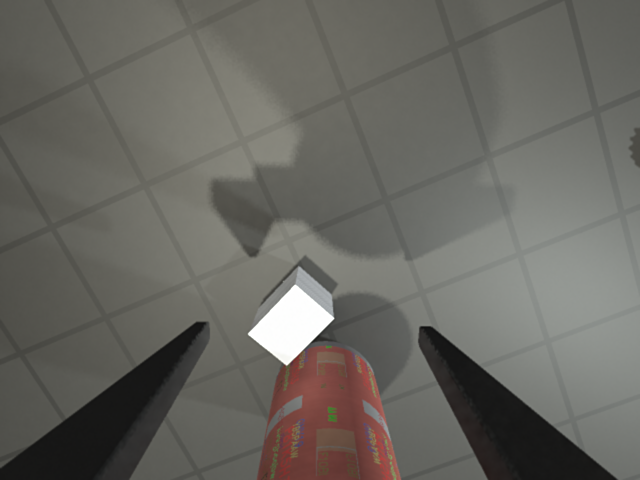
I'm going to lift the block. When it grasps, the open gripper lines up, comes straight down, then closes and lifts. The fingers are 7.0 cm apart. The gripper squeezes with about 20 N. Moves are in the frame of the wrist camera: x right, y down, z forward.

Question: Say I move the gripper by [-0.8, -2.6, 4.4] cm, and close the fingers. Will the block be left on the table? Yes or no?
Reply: Yes

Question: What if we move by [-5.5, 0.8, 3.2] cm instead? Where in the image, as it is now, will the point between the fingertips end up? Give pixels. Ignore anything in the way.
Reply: [185, 333]
